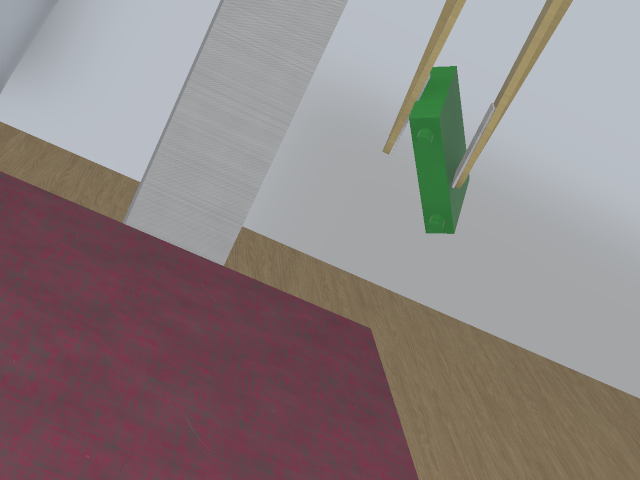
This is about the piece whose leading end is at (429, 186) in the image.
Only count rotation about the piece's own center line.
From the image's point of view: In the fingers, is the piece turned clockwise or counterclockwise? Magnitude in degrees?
32 degrees counterclockwise
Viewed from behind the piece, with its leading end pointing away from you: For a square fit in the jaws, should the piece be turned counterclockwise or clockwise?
counterclockwise
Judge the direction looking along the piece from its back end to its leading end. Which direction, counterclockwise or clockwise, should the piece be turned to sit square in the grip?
counterclockwise
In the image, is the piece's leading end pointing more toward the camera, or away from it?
toward
